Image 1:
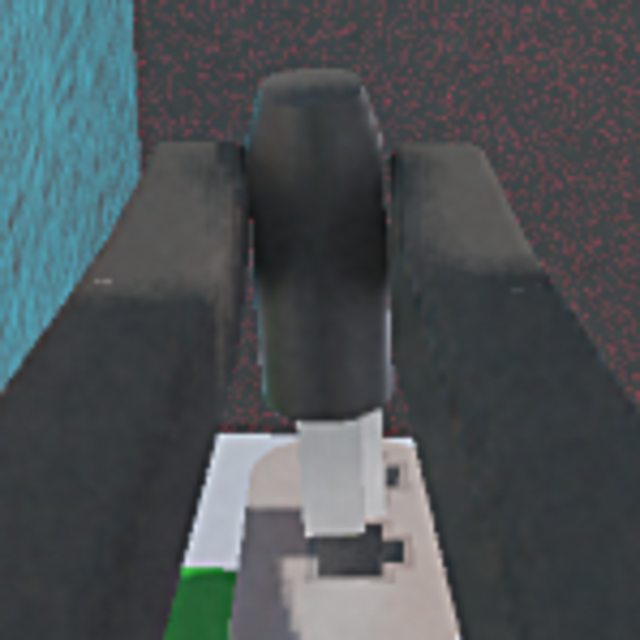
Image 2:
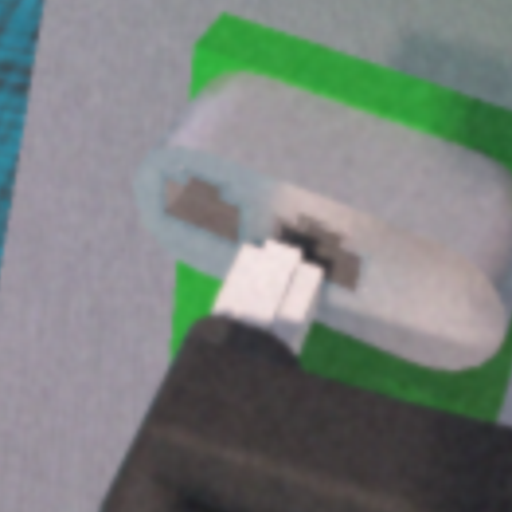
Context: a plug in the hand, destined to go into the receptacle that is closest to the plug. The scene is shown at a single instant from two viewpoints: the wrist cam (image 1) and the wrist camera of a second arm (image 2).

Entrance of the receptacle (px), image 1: (350, 550)
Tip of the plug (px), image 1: (335, 507)
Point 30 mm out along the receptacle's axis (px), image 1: (356, 293)
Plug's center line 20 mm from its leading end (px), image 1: (325, 346)
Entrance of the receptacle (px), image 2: (319, 258)
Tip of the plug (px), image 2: (282, 271)
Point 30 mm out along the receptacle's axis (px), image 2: (228, 416)
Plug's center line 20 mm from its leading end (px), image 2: (232, 384)
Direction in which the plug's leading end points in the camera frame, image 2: [0.38, -0.52, 0.77]
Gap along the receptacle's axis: 3.2 mm
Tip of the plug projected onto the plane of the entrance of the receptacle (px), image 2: (291, 256)
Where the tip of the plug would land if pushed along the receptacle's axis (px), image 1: (334, 532)

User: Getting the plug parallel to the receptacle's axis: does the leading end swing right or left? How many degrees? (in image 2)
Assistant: 5.6° right

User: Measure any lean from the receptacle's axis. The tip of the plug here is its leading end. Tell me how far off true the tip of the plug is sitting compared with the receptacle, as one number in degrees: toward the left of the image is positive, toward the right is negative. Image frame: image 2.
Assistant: 5.6°

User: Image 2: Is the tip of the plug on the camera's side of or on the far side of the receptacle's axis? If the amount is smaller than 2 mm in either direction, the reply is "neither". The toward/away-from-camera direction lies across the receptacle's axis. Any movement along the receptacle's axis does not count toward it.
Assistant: Far side

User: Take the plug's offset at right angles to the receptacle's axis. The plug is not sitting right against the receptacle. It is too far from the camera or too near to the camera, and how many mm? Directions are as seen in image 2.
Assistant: Too far from the camera, by 2.8 mm.

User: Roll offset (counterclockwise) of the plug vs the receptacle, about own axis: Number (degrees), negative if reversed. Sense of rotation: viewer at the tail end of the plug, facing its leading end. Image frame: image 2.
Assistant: 1.0

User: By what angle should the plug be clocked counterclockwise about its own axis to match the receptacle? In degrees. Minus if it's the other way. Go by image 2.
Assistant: -1.0

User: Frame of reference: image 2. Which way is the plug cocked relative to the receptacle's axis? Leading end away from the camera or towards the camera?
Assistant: Towards

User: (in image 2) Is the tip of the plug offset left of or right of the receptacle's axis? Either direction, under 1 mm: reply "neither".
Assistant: Left

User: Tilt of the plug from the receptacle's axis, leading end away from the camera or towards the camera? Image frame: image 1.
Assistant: Away

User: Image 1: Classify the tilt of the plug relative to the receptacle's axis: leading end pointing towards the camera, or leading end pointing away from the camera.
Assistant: Away
